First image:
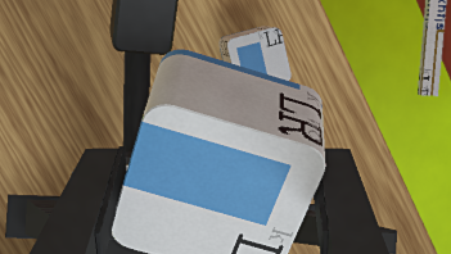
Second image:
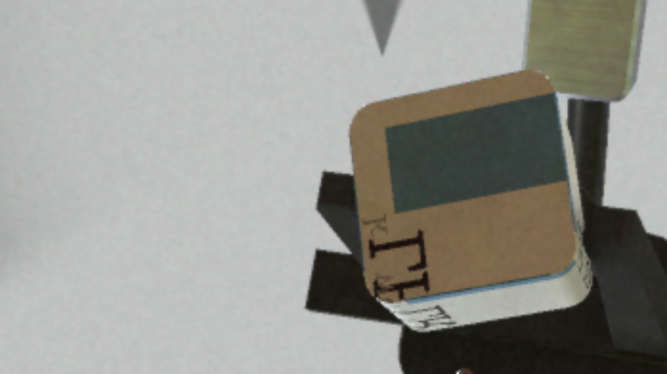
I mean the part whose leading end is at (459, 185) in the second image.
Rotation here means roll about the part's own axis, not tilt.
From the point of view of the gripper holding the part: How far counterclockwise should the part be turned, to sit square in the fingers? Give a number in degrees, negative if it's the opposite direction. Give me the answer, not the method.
18
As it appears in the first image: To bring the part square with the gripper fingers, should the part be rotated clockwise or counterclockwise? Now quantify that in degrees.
counterclockwise, 18 deg
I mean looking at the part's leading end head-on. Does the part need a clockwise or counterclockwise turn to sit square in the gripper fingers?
clockwise
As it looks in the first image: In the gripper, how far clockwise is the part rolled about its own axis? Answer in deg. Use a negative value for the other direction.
18
